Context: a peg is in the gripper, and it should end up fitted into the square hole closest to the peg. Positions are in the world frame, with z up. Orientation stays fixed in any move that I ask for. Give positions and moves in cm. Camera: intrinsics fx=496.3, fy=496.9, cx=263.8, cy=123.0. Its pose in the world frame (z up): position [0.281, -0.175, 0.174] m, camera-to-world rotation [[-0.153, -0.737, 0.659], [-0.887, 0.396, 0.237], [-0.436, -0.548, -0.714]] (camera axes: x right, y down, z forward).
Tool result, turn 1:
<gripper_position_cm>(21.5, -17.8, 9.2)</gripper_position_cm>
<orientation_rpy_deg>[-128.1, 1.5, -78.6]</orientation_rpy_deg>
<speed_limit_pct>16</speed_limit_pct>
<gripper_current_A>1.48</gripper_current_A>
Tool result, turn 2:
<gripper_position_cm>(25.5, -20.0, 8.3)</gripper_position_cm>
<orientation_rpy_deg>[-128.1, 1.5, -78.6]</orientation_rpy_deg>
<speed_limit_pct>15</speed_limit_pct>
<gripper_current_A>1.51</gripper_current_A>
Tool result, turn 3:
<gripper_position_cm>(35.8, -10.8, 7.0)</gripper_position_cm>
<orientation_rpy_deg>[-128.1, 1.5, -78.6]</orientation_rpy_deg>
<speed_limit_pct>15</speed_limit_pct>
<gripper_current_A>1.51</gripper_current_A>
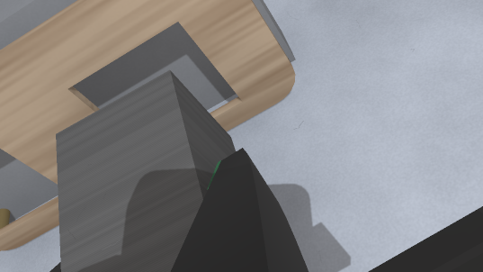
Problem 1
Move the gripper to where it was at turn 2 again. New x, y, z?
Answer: (25.5, -20.0, 8.3)
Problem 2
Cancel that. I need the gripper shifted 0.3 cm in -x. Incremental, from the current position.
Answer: (-0.3, 0.0, 0.0)
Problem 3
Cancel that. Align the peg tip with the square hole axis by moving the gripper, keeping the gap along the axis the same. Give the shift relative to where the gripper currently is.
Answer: (0.1, -0.7, 0.3)
